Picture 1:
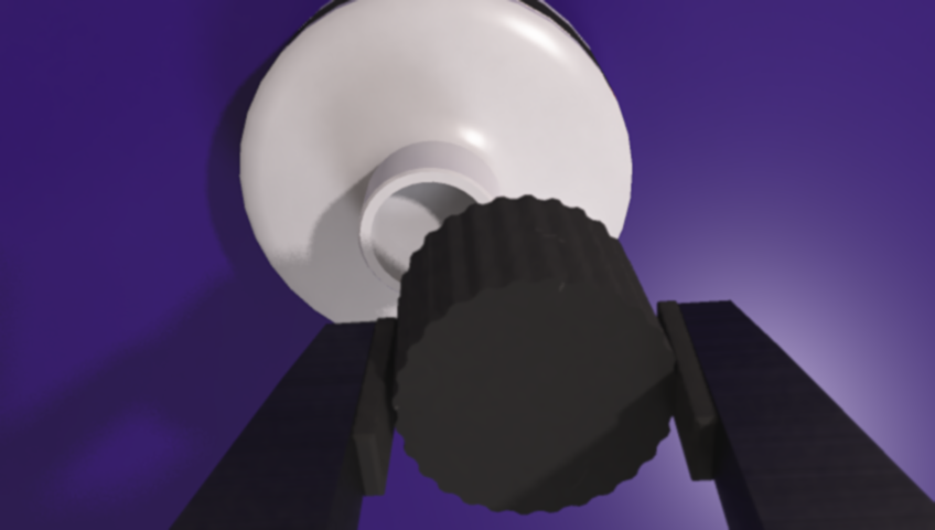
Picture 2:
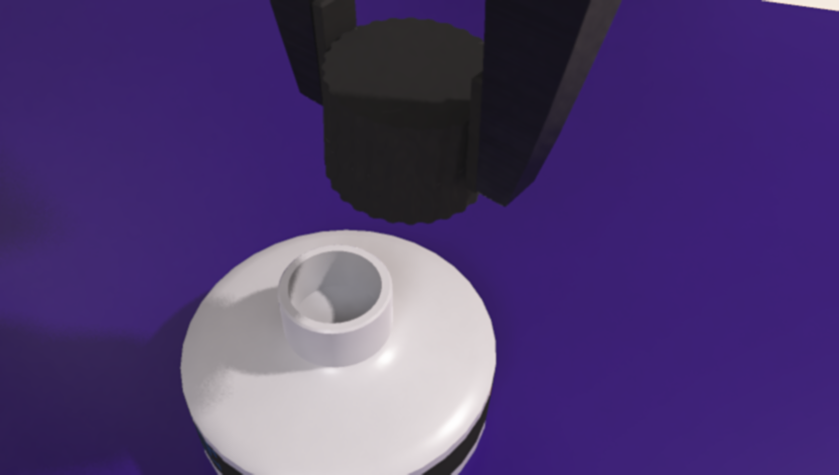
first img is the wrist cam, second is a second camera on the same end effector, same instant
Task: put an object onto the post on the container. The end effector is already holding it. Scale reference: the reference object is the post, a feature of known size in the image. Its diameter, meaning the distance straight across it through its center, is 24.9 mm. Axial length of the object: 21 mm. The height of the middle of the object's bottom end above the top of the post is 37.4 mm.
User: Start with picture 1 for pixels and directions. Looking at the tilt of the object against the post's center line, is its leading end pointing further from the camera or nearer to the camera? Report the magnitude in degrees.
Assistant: 1 degree further
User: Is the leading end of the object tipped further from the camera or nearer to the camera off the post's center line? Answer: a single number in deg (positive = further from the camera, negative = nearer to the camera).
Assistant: 1
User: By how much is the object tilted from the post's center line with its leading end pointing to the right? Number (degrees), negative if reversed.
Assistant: -3
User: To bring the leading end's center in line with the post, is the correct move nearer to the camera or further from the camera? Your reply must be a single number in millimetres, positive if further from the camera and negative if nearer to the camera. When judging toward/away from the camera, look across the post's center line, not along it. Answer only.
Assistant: 9.4
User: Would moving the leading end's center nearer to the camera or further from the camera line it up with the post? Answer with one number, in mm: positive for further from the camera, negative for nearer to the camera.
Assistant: 9.4
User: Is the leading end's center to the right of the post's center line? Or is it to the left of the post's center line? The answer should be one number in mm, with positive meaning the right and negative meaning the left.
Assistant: 12.3
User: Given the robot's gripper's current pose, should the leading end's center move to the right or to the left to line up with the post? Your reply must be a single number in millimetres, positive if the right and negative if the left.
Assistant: -12.3
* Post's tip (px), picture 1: (431, 238)
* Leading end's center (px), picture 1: (517, 305)
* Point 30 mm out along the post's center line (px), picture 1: (422, 336)
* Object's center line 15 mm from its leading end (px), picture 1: (530, 373)
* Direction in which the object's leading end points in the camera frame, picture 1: [-0.05, -0.46, 0.89]
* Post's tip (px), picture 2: (335, 285)
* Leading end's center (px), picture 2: (407, 164)
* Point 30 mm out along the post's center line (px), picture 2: (325, 184)
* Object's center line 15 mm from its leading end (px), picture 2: (412, 98)
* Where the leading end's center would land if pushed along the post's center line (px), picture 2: (405, 294)
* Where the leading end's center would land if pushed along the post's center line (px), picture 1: (506, 186)
